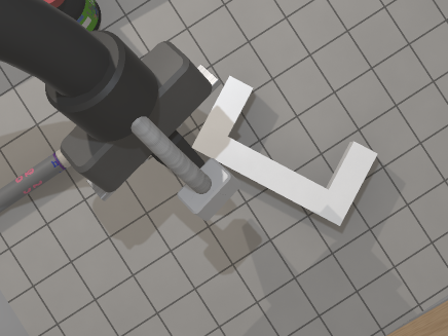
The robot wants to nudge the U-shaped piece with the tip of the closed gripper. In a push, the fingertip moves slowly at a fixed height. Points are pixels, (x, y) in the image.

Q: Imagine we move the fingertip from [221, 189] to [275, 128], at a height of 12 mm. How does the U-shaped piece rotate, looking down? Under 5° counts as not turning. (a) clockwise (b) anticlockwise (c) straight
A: a
